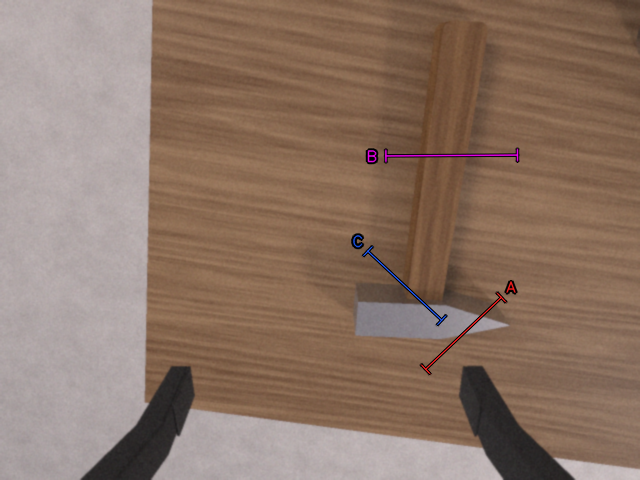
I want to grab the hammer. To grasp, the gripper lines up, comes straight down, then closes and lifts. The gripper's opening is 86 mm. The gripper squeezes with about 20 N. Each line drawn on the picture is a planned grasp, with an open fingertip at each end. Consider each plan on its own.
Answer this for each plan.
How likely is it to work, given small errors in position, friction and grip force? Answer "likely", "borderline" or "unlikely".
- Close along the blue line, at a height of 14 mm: unlikely
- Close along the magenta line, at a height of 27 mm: unlikely
